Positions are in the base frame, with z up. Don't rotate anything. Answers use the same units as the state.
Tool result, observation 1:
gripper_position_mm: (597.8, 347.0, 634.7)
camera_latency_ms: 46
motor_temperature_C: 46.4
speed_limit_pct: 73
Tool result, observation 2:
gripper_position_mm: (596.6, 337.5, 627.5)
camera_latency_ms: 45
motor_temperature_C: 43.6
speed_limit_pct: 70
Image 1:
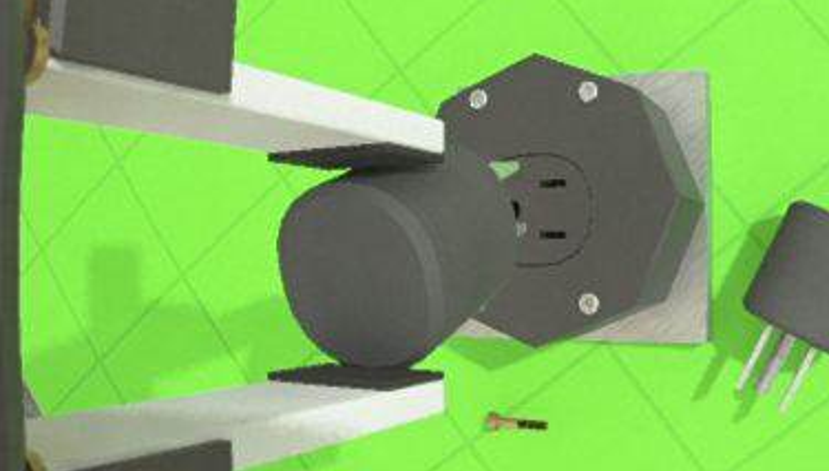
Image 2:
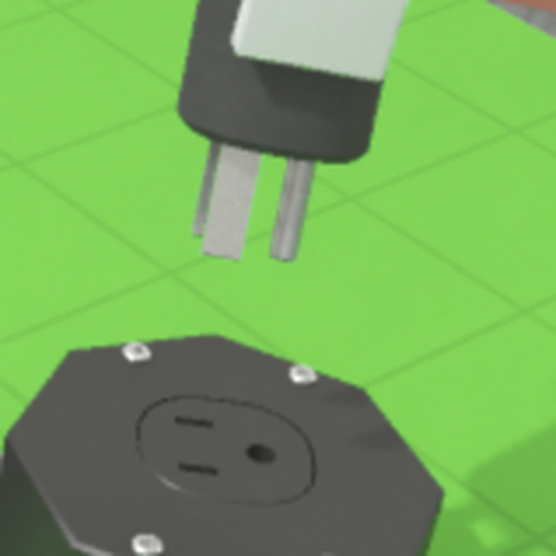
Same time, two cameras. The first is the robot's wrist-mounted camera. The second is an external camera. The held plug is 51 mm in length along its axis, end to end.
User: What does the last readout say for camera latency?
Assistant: 45 ms

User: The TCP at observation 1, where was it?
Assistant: (597.8, 347.0, 634.7)

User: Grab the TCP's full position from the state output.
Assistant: (596.6, 337.5, 627.5)
